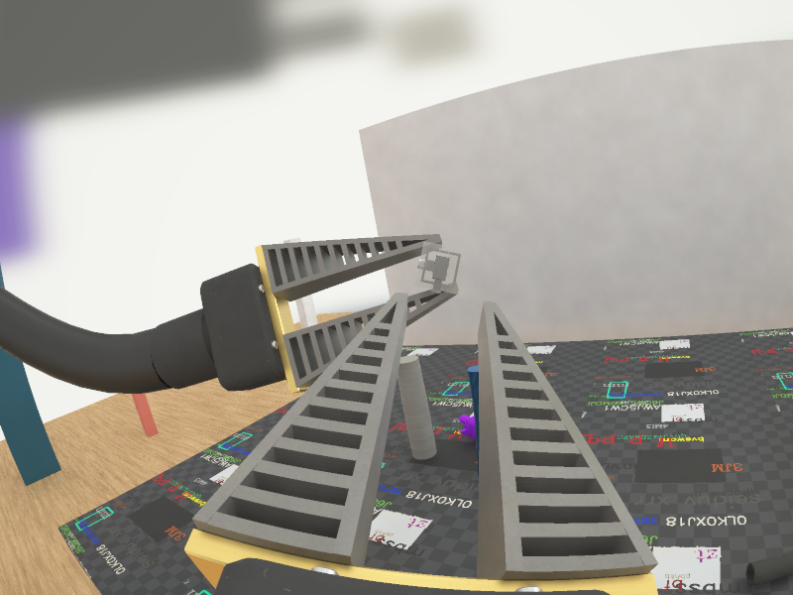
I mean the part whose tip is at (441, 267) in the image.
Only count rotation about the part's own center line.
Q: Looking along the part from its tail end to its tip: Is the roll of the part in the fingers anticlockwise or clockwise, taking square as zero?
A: anticlockwise
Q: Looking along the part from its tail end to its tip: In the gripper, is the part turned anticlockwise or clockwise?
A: anticlockwise
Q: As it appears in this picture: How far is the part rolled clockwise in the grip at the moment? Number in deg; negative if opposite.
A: 30
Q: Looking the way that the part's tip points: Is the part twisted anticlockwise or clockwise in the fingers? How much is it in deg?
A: anticlockwise, 30 deg
